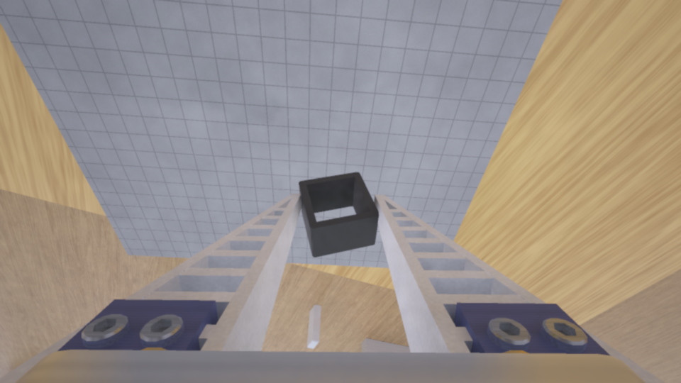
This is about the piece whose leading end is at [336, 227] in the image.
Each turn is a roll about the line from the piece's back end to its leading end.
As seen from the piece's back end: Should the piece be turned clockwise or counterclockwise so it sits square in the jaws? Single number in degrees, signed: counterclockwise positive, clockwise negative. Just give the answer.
-15
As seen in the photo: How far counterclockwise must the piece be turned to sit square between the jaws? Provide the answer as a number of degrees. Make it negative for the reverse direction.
-15
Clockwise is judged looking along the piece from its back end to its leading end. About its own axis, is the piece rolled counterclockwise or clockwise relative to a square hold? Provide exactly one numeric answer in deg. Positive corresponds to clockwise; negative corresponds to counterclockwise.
-15
